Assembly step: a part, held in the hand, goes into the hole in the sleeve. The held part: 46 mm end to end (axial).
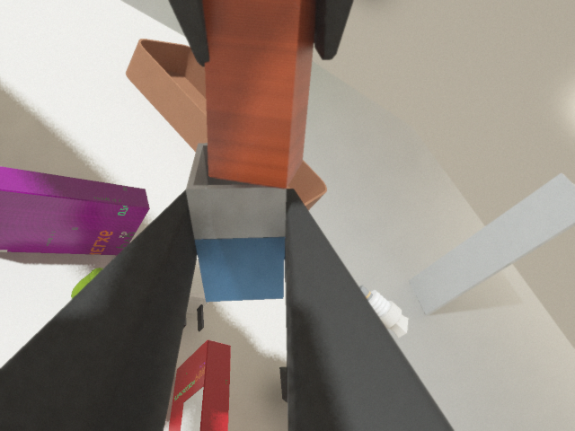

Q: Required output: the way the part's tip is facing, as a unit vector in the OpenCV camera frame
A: [-0.07, 0.88, 0.47]
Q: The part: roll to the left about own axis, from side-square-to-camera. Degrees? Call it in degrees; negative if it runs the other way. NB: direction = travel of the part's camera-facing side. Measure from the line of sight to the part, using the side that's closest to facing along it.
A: 16
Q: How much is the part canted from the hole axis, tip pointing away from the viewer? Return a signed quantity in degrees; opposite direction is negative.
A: -9
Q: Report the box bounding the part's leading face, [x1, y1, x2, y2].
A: [211, 155, 299, 189]
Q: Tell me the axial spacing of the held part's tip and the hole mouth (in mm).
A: 2.5
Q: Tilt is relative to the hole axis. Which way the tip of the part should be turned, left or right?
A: It should be turned to the right.
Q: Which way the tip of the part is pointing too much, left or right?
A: It points too much to the left.
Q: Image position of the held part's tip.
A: (258, 170)
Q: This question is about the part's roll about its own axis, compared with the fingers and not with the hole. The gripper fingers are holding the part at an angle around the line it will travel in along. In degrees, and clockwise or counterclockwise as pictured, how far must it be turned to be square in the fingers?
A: 17 degrees, counterclockwise
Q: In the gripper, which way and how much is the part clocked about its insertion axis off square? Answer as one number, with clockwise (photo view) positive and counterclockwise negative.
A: 17°
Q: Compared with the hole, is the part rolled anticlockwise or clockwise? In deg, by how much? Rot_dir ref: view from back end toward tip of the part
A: 18 degrees clockwise
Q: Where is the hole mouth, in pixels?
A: (238, 163)
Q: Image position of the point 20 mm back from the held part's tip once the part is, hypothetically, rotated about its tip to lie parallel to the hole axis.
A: (256, 96)
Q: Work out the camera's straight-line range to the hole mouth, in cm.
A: 10.7 cm
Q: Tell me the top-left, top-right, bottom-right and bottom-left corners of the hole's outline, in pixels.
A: (202, 145), (275, 144), (279, 183), (193, 185)
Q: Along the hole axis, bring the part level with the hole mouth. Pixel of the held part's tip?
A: (259, 178)
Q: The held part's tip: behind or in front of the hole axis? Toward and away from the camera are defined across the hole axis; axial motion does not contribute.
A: In front
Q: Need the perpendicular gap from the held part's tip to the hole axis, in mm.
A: 10.3
